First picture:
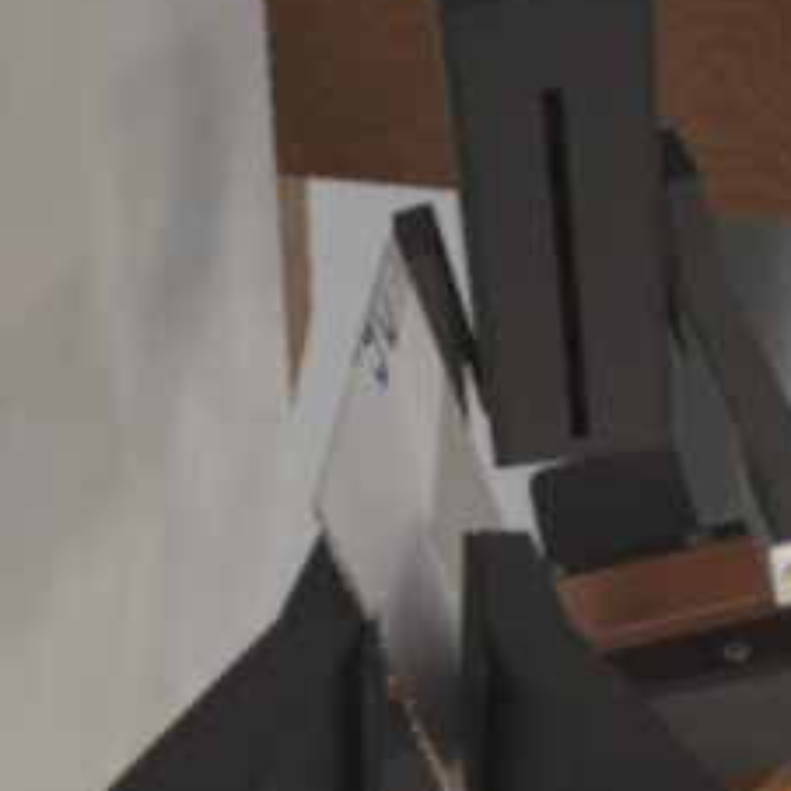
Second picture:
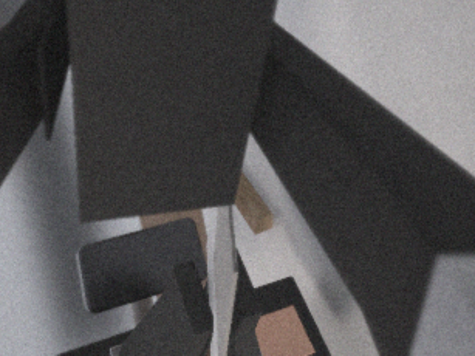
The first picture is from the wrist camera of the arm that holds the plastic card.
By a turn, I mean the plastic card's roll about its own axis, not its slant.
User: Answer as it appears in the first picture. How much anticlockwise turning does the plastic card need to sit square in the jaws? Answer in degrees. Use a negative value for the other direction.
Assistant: -21
